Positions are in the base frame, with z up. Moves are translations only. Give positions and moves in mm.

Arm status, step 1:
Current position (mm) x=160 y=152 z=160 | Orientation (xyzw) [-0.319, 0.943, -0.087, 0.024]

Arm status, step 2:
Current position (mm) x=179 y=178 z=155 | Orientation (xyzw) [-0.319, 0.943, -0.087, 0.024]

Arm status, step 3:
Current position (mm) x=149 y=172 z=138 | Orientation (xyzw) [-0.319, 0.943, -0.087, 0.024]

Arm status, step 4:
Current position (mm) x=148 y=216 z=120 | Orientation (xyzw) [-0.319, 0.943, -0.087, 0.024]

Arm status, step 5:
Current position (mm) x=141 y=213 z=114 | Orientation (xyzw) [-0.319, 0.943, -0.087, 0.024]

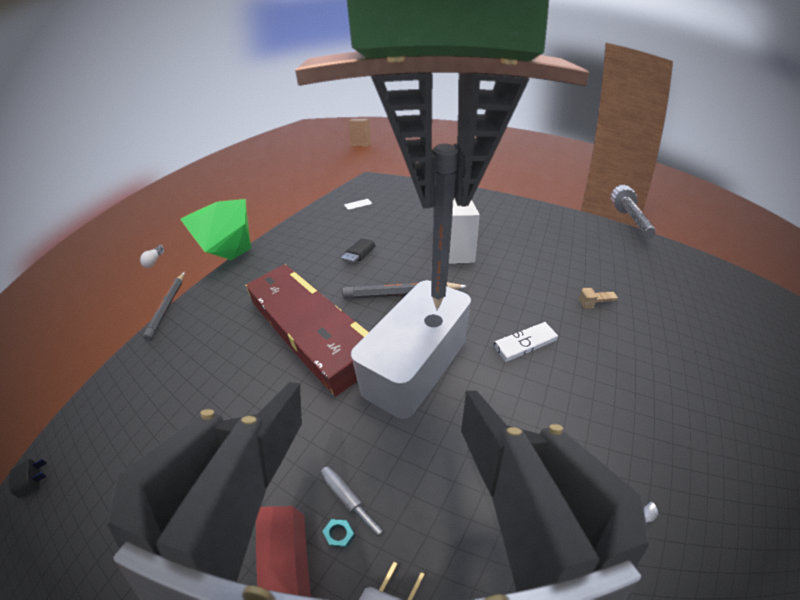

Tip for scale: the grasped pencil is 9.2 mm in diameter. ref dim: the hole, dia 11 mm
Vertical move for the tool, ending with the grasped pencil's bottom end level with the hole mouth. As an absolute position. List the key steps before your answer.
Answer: Now at x=141 y=213 z=114
Move by x=0 y=0 z=-4
x: 141 + 0 = 141
y: 213 + 0 = 213
z: 114 - 4 = 110
So: x=141 y=213 z=110
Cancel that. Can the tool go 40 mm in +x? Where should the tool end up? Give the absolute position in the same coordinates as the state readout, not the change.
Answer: x=181 y=213 z=114
